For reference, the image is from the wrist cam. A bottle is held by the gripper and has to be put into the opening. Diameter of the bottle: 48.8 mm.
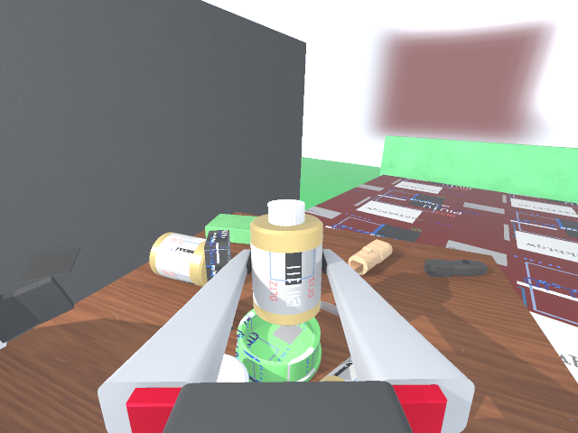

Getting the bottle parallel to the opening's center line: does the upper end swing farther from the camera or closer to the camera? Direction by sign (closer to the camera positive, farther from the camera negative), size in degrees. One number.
+6

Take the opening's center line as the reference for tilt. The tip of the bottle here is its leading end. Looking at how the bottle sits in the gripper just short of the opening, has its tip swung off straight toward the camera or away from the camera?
Its tip has swung 6° toward the camera.

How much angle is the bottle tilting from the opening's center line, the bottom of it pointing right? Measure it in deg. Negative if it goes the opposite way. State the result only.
+2

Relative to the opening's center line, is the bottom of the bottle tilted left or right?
Right
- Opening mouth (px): [279, 329]
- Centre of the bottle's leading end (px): [286, 305]
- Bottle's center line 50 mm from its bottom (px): [286, 241]
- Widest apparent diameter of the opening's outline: 70 px
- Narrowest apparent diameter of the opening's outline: 53 px
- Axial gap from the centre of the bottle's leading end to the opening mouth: 21.7 mm
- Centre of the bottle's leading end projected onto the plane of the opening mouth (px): [286, 328]
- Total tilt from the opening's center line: 6°
